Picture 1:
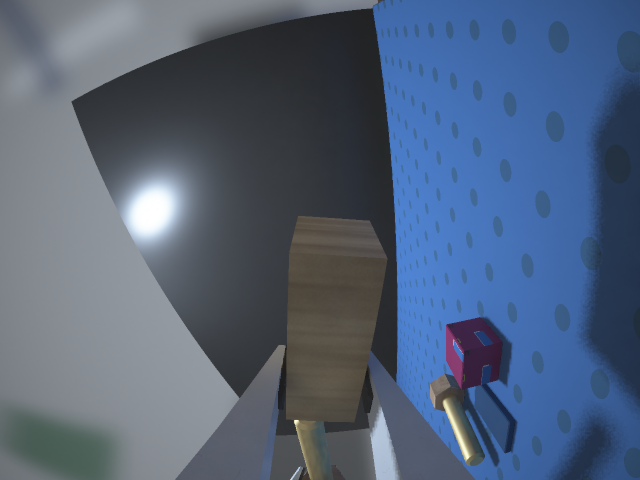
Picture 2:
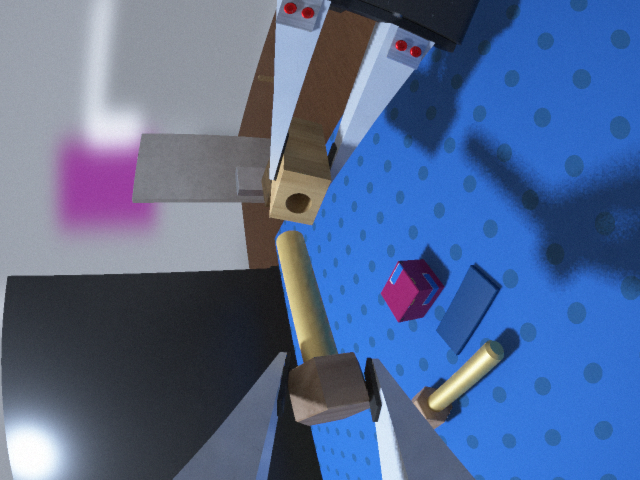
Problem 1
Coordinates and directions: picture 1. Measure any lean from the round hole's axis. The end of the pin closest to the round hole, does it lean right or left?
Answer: It leans left.
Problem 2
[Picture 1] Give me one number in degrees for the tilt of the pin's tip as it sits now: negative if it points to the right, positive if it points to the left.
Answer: +10°
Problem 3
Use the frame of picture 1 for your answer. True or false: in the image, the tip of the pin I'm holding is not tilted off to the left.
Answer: False
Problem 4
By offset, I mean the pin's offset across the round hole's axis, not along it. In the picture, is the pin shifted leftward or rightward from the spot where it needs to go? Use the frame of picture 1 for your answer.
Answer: It's shifted leftward.
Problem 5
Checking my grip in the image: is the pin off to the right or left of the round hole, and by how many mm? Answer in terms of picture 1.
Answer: Left, 4.8 mm
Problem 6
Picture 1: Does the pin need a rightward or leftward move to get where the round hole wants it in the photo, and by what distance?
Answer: Rightward, 4.8 mm
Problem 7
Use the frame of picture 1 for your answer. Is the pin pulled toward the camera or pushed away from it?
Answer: pushed
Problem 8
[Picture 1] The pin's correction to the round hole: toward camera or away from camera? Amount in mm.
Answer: Toward camera, 1.8 mm.
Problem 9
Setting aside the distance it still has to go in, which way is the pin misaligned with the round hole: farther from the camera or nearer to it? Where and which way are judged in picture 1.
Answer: Farther
